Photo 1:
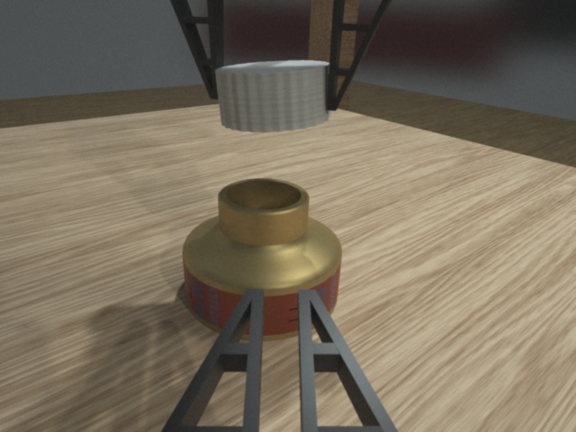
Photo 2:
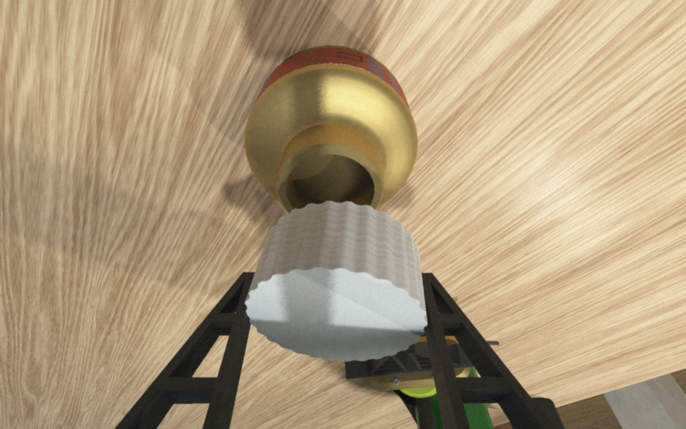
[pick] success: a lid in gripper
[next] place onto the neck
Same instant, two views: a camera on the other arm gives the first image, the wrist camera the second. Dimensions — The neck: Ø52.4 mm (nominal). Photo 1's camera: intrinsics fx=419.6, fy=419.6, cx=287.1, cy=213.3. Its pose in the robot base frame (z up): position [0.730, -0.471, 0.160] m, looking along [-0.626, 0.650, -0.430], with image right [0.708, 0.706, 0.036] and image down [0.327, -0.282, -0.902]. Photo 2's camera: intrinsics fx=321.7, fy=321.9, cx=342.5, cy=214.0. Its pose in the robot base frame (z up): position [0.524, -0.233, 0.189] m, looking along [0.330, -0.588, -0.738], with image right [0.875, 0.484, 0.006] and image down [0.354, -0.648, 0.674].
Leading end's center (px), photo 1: [275, 118]
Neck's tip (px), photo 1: [263, 193]
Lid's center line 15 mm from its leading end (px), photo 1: [274, 89]
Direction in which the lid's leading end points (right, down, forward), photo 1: [0.05, 0.91, 0.42]
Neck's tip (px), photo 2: [330, 192]
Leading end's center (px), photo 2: [341, 258]
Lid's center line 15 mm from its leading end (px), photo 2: [338, 292]
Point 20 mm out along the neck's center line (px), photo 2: [329, 220]
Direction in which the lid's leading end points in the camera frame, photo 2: [0.08, -0.68, 0.73]
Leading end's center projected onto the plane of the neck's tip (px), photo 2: [341, 188]
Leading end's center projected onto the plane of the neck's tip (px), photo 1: [274, 193]

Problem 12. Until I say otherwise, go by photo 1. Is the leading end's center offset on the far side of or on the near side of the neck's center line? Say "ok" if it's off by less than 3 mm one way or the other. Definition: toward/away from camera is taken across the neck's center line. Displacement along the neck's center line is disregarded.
ok

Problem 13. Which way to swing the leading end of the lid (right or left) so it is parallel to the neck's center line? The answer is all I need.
Left

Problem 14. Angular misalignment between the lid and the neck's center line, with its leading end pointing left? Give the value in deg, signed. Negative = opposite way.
-5

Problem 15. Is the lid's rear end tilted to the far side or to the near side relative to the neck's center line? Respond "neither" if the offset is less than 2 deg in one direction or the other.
neither
